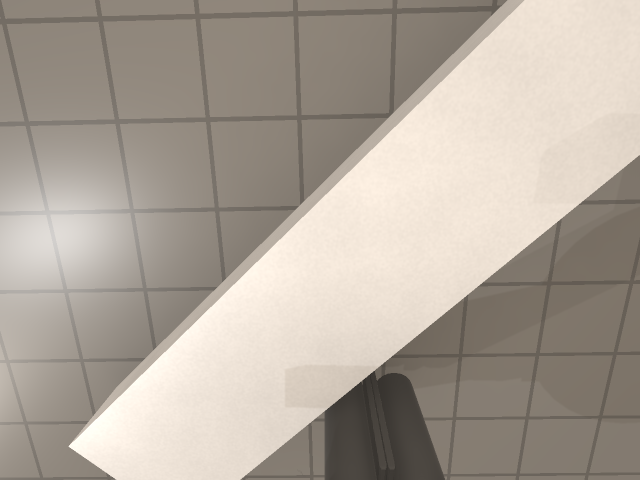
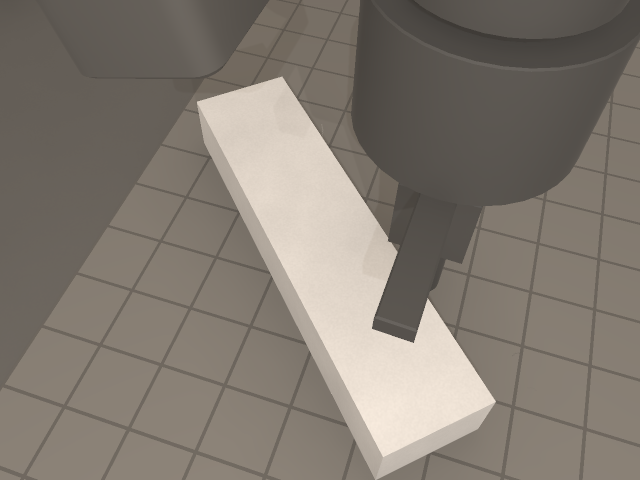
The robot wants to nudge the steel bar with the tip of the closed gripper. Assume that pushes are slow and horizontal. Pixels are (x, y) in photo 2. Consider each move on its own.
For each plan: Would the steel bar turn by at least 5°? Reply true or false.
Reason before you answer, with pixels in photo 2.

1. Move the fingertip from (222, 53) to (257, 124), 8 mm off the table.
Center of mass: (321, 246)
The line of the push goes through the center of mass.
That leaves almost no lever to turn it.
Answer: false

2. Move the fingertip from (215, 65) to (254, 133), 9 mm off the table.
Center of mass: (321, 246)
The line of the push goes through the center of mass.
That leaves almost no lever to turn it.
Answer: false

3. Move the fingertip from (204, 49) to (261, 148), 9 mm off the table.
Center of mass: (321, 246)
The line of the push goes through the center of mass.
That leaves almost no lever to turn it.
Answer: false
